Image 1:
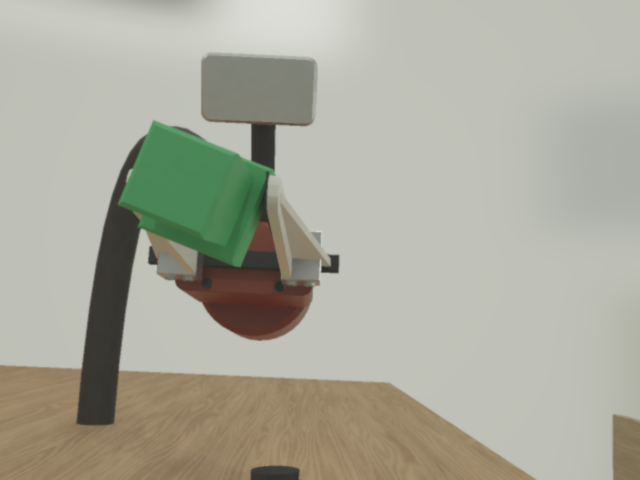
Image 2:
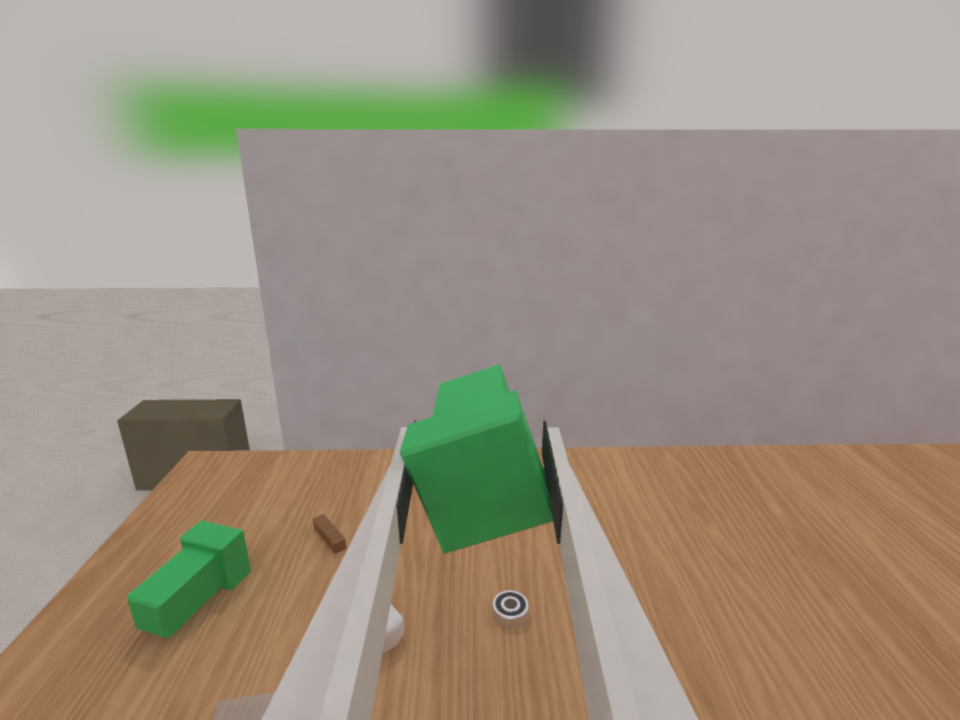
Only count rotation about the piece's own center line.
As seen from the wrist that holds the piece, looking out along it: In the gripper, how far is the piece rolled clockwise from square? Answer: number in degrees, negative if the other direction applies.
-19.2
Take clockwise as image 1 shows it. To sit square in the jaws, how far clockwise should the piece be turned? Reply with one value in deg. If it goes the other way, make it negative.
-19.2
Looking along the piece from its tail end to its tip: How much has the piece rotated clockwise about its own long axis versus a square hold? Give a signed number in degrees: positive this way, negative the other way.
-19.2
